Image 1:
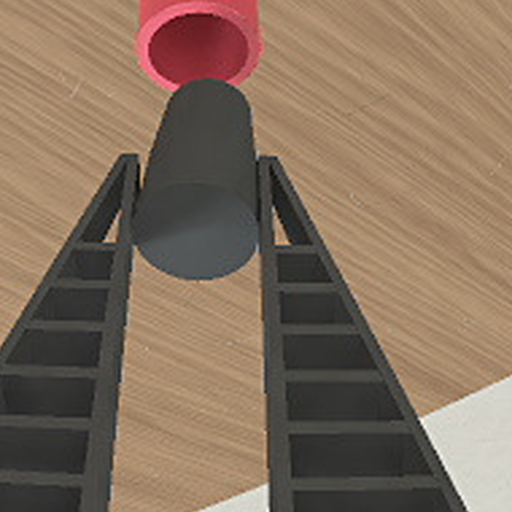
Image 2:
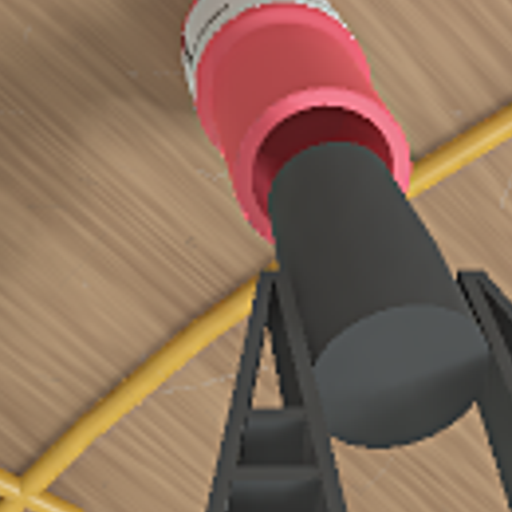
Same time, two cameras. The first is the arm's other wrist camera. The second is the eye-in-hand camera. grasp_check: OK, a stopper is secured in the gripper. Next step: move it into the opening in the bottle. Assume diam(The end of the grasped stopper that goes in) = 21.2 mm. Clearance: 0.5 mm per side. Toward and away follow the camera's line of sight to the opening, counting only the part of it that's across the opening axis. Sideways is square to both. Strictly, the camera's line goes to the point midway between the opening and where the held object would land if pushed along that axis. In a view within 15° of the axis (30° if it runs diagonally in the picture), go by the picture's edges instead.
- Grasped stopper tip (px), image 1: (208, 115)
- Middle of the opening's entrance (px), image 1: (198, 51)
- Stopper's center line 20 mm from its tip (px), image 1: (202, 171)
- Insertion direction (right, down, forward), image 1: [-0.02, -0.75, 0.66]
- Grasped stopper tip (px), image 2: (330, 196)
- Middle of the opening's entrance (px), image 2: (323, 175)
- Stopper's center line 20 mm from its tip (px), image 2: (364, 283)
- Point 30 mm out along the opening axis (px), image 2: (360, 254)
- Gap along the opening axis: 17 mm
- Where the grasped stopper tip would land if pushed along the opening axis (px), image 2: (311, 156)
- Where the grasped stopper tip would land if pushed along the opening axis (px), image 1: (207, 61)
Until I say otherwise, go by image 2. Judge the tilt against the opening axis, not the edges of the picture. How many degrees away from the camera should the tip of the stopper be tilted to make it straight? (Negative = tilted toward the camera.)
13.2°
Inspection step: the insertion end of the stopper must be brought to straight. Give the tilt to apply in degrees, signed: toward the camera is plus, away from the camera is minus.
-13.2°
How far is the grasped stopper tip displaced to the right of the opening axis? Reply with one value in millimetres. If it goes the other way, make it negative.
0
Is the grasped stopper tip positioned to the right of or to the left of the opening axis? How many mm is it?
0 mm
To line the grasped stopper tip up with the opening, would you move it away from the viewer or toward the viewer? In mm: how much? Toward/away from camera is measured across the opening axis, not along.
Away, 4 mm
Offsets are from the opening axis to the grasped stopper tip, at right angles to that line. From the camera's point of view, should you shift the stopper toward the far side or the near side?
The far side
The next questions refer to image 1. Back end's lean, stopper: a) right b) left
b
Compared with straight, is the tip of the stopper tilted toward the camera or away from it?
The tip is tilted 12.8° away from the camera.
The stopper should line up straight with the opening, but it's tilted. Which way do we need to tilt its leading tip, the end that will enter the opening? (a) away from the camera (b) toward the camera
b
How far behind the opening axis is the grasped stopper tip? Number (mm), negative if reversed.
3
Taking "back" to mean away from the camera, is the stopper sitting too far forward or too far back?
too far back
